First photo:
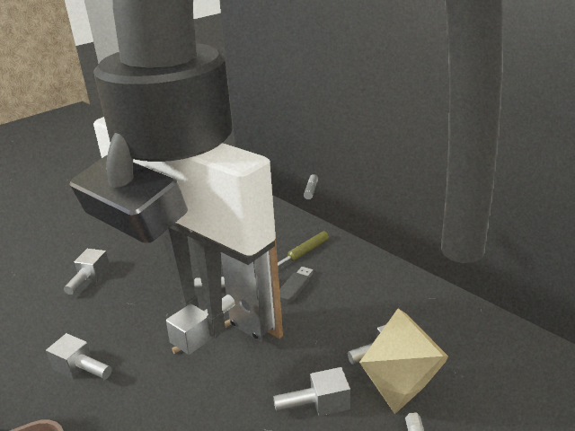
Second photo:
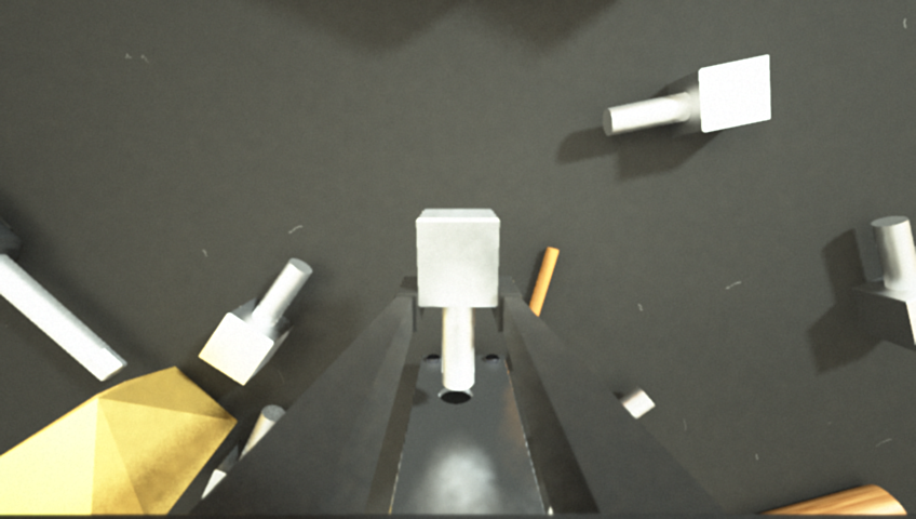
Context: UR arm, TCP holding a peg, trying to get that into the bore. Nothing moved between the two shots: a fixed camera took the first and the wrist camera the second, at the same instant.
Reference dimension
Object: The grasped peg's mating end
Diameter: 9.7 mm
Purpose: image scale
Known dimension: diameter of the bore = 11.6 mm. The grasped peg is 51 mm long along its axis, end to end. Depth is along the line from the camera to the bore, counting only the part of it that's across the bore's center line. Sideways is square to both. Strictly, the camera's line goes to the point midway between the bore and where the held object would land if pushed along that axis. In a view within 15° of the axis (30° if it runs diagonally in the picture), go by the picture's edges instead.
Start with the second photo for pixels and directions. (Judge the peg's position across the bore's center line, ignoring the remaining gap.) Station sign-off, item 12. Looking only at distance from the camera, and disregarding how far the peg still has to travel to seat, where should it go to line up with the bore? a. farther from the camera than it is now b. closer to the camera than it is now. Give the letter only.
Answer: a

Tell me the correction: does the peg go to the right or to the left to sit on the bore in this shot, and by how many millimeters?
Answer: To the left, 0.7 millimeters

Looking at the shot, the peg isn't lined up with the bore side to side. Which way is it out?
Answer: Right

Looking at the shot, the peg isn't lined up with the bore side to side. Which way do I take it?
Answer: Left

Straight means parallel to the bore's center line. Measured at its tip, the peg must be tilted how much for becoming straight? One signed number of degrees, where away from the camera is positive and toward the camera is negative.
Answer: -2°

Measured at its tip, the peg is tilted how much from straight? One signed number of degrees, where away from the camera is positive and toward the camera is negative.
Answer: +2°

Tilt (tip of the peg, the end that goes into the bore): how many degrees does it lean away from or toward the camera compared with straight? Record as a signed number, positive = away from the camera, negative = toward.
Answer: 2°
